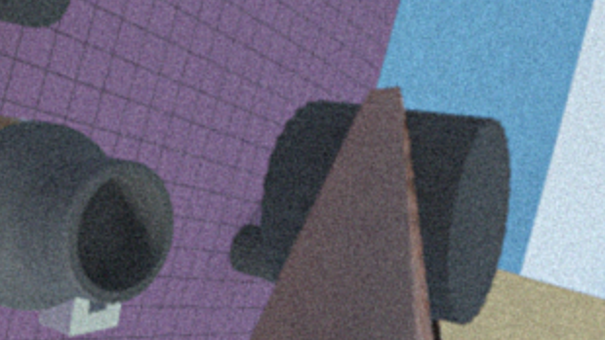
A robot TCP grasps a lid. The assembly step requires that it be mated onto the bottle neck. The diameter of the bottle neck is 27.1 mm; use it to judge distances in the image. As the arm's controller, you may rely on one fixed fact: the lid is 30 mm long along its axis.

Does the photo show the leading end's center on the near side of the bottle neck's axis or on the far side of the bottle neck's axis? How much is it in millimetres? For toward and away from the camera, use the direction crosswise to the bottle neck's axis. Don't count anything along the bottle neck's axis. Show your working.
Leading end at (310,196), bottle neck at (124,233)
Gap along the axis ≈ 37.8 mm
Pushed straight on, it lands at (143,170)
Its miss has a component of 6.6 px to the far side
Scale that way ≈ 3.93 px/mm
Offset = 6.6 / 3.93 = 1.7 mm
Final answer: 1.7 mm to the far side

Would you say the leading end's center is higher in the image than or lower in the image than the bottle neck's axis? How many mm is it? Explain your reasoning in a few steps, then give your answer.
Leading end at (310,196), bottle neck at (124,233)
Gap along the axis ≈ 37.8 mm
Pushed straight on, it lands at (143,170)
Its miss has a component of 64.9 px toward the top of the picture
Scale that way ≈ 5.36 px/mm
Offset = 64.9 / 5.36 = 12.1 mm
Final answer: 12.1 mm higher

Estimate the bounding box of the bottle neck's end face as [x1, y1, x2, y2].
[68, 164, 174, 302]

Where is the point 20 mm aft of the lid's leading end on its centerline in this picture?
(421,213)

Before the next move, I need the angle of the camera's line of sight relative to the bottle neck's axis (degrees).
46

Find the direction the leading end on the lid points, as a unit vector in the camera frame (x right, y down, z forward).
[-0.92, -0.15, 0.35]

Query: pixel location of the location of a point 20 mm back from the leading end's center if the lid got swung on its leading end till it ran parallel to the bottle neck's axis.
(417,212)
